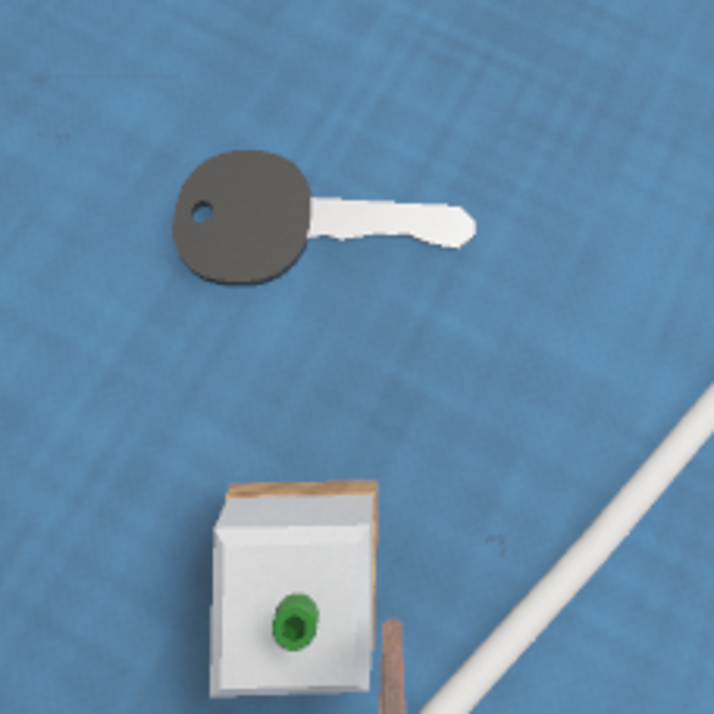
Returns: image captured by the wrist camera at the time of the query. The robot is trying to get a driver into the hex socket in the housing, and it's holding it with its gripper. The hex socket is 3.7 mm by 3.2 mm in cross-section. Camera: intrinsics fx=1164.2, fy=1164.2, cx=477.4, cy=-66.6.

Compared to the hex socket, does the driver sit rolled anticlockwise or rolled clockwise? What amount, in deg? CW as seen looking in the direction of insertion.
Can't tell exactly from this view: somewhere between 29 degrees clockwise and 5 degrees anticlockwise. I'd look again from closer, or from another side.

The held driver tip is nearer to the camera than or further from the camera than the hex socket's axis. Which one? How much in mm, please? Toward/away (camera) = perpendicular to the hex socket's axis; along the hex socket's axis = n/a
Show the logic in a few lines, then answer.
Leading end at [392, 628], hex socket at [294, 628]
Gap along the axis ≈ 1.7 mm
Pushed straight in, it lands at [392, 623]
Its miss has a component of 16.2 px nearer to the camera
Scale that way ≈ 7.75 px/mm
Offset = 16.2 / 7.75 = 2.1 mm
Final answer: nearer, 2.1 mm

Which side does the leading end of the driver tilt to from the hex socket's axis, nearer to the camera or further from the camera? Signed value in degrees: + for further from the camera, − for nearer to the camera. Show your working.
If it were straight, the driver would be seen about 23° from end-on
It's seen about 21° from end-on
Its rear end leans 23 - 21 = 2° nearer to the camera, so its leading end points further from the camera
Final answer: 2

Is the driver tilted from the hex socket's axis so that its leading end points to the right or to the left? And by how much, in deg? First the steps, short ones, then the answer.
Leading end at [392, 628]
20 mm back along its center line: [392, 699]
If it were straight, that would be at [389, 704]
The difference has a component of 2.5 px to the right
At about 8.28 px/mm, that's 2.5 / 8.28 = 0.3 mm
Its rear end leans asin(0.3 / 20) = 1° that way, so its leading end points to the left
Final answer: left, 1 degree

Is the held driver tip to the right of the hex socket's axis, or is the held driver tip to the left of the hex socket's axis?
right
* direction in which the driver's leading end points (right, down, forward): [-0.07, 0.16, 0.98]
